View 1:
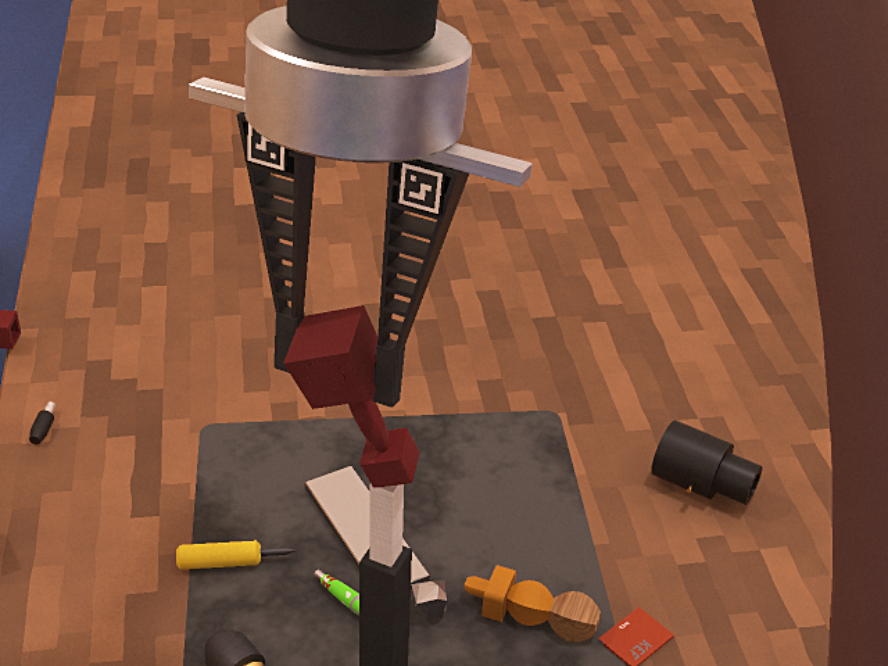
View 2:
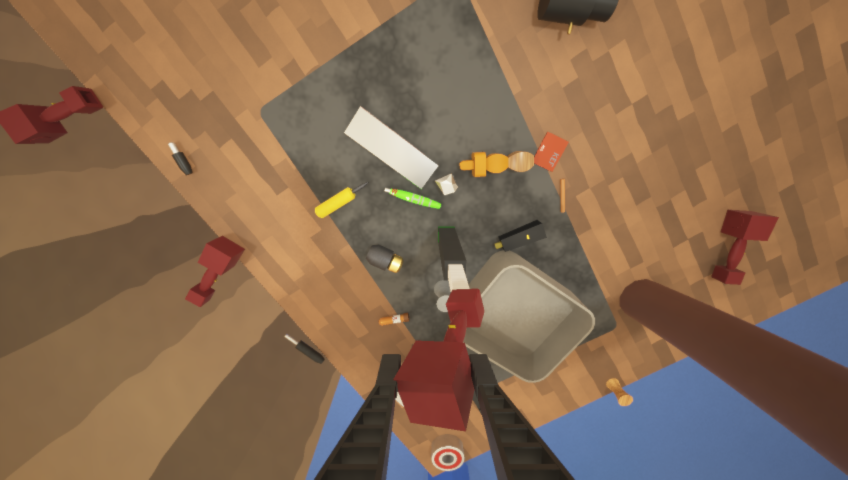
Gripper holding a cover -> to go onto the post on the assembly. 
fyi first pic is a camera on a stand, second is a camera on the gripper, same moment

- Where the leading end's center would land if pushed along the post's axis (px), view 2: (467, 296)
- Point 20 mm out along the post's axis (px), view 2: (465, 315)
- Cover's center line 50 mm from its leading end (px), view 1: (350, 383)
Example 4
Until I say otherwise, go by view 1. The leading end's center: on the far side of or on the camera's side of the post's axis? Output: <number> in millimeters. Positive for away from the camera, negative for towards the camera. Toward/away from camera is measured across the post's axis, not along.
0.2
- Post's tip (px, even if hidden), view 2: (461, 298)
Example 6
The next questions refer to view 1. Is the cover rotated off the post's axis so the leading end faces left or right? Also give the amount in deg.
Right, 22 degrees
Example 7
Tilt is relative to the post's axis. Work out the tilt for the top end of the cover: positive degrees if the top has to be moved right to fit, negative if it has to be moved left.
+22°
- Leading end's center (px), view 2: (468, 300)
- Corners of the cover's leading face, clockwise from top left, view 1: (380, 456), (420, 451), (412, 483), (372, 488)
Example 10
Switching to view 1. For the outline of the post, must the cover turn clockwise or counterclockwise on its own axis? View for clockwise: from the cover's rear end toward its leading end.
Clockwise
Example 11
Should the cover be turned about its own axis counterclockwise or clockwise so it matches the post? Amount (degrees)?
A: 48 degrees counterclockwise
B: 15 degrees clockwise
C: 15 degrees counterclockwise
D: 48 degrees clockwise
B
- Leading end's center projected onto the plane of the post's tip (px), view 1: (396, 479)
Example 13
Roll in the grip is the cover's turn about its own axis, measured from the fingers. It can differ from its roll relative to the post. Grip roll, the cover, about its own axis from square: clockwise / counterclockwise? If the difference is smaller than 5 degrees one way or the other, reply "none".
Counterclockwise
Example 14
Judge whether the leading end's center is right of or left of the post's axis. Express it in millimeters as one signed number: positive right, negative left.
3.8
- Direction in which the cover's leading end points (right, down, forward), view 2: [0.34, -0.43, 0.84]
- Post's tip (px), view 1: (387, 480)
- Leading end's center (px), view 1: (396, 469)
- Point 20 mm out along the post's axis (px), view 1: (387, 445)
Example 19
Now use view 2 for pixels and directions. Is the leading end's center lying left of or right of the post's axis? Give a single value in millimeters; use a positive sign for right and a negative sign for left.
3.7
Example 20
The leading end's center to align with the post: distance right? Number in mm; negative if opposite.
-3.7
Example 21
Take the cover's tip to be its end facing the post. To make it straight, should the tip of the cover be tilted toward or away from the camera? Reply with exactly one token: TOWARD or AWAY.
AWAY
